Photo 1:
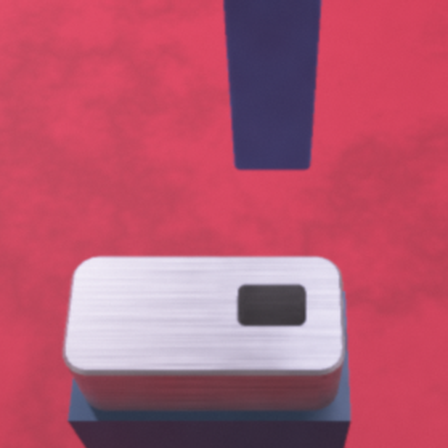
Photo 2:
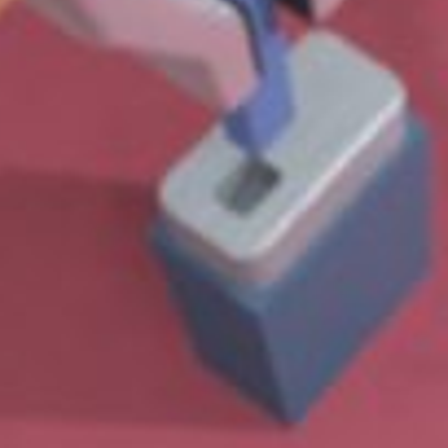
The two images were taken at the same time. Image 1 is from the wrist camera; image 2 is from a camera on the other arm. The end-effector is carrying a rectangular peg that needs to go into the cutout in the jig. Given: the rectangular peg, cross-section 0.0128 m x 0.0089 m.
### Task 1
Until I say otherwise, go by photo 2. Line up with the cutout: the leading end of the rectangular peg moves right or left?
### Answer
Left
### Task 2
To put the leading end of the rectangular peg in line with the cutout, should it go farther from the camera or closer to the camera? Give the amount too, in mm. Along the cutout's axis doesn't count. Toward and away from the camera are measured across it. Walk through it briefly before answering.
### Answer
Photo 2: leading end at (261, 127), cutout at (247, 185)
Photo 1: leading end at (272, 152), cutout at (271, 304)
Let g be the gap along the axis, d the offset away from photo 2's camera, and s the offset to the right in photo 2
s ≈ 5.5 mm
In photo 2 it looks 10.1 mm out along the axis: 0.52 g + 0.86 d - 0.01 s = 10.1
In photo 1 it looks 25.3 mm out along the axis: 0.55 g - 0.66 d + 0.51 s = 25.3
Solving: g = 31.9 mm, d = -7.5 mm
Final answer: Farther, 7.5 mm
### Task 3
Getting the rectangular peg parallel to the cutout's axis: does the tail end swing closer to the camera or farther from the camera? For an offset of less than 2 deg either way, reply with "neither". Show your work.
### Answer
Leading end at (261, 127)
10 mm back along its center line: (255, 99)
If it were straight, that would be at (255, 99)
The difference has a component of 0.0 px farther from the camera
At about 4.48 px/mm, that's 0.0 / 4.48 = 0.0 mm
Its tail end leans asin(0.0 / 10) = 0° that way
Final answer: neither
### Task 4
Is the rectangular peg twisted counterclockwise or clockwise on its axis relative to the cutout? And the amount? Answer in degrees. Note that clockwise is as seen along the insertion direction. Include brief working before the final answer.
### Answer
Across its leading end, its midline runs from (241, 148) to (281, 107)
Matched to the cutout, that would run from (241, 148) to (281, 107)
So it's rolled about 0°
Final answer: 0 deg
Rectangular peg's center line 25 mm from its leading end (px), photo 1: (272, 11)
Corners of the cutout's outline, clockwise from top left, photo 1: (237, 283), (306, 283), (307, 326), (236, 326)
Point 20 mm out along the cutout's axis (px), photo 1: (271, 242)
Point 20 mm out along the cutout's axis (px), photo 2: (235, 135)
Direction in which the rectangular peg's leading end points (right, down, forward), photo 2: [0.00, 0.40, 0.92]
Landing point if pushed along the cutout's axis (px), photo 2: (279, 208)
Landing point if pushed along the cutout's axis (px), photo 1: (272, 267)
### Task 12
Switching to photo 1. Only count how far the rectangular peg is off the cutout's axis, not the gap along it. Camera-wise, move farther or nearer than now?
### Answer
Nearer
